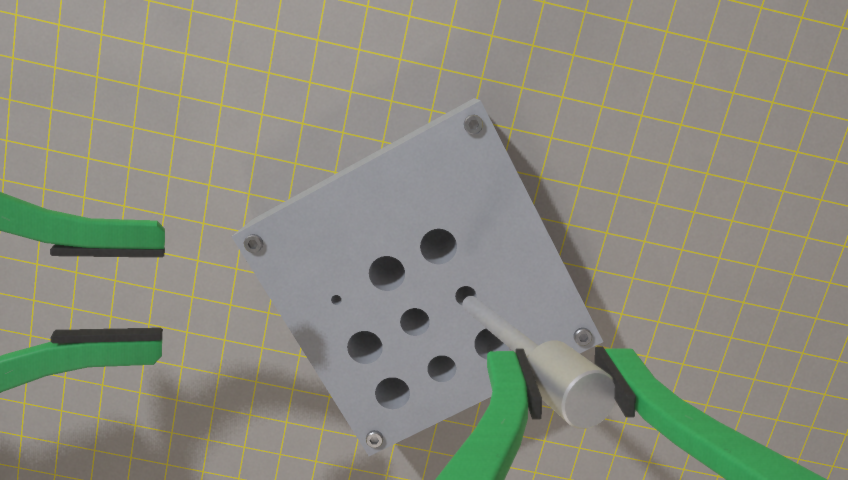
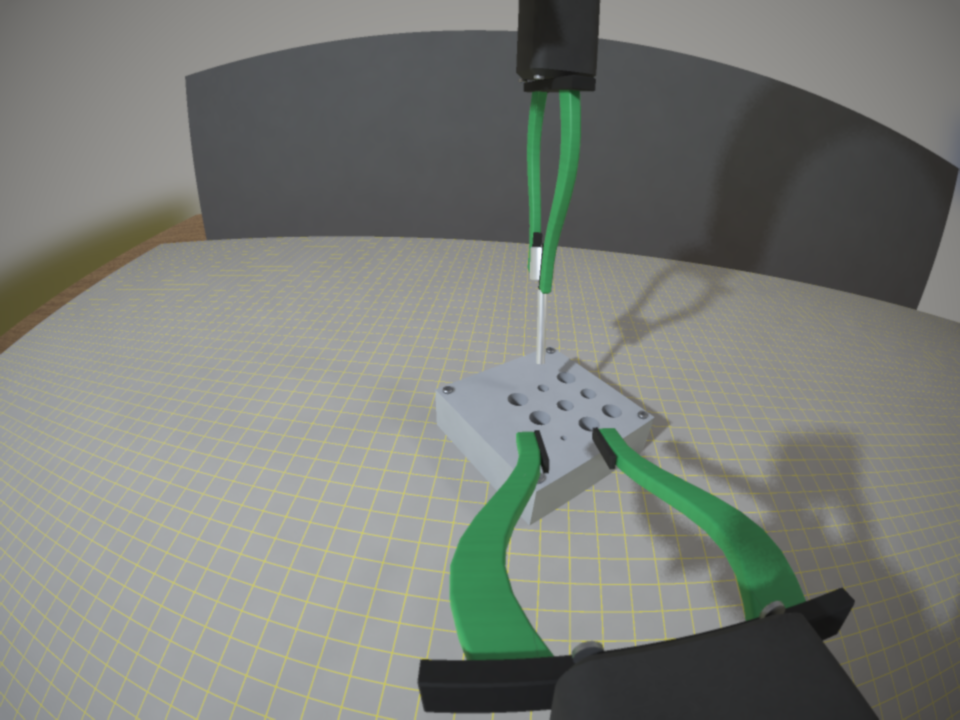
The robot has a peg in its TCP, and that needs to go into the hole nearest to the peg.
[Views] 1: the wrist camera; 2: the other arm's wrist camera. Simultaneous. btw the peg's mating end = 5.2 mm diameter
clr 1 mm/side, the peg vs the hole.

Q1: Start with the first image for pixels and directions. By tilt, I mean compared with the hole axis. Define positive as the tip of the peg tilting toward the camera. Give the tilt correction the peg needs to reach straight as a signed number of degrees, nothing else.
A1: -5
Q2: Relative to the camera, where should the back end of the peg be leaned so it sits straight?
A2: Toward the camera
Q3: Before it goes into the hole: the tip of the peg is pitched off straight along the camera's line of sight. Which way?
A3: Toward the lens
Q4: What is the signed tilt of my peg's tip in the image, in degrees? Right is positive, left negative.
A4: -19°
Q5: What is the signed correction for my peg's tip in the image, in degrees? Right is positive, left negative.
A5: 19°
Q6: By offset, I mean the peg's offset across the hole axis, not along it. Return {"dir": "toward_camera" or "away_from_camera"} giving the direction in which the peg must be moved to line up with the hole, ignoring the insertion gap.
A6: {"dir": "away_from_camera"}
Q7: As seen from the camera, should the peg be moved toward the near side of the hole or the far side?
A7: far
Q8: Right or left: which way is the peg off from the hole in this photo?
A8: It's off to the right.
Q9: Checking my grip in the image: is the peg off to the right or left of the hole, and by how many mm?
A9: Right, 1 mm
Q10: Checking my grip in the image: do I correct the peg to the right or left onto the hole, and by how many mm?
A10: Left, 1 mm
